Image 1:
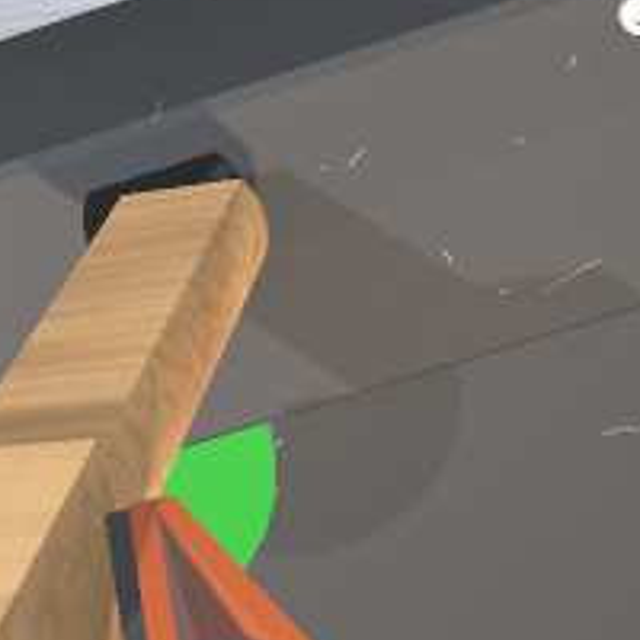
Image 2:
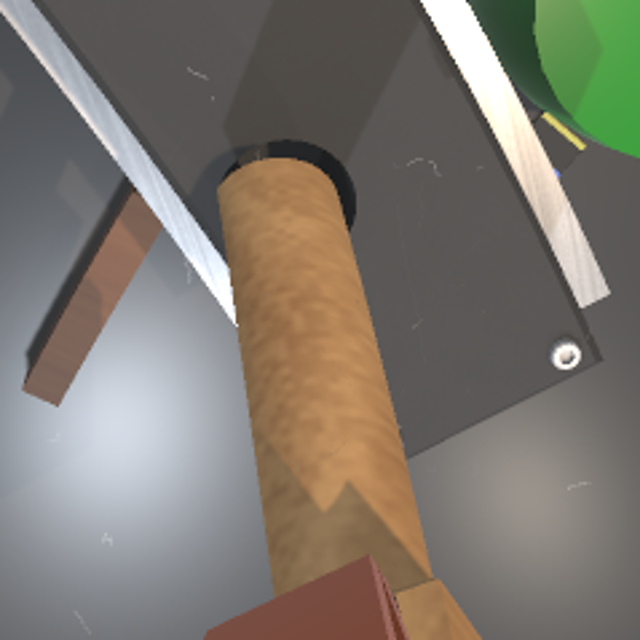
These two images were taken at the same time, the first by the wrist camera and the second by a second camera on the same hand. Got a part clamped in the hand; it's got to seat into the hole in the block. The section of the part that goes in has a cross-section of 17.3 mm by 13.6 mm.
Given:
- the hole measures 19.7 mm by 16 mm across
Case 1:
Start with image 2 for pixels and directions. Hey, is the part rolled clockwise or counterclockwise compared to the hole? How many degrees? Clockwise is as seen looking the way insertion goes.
clockwise, 2.2°

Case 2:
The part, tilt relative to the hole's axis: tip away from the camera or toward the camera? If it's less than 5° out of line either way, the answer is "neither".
toward

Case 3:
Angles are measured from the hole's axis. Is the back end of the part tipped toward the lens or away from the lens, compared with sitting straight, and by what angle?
Away from the lens, 19.9°

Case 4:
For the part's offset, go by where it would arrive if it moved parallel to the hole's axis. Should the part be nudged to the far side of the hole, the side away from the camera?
Yes
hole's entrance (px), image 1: [167, 217]
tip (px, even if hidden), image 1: [193, 224]
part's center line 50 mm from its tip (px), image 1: [71, 448]
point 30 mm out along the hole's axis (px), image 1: [202, 350]
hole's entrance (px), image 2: [286, 205]
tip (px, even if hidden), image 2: [273, 204]
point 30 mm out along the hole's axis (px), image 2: [309, 282]
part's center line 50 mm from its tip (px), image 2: [329, 492]
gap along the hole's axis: 5 mm
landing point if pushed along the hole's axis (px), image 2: [270, 193]
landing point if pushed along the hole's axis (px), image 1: [187, 203]
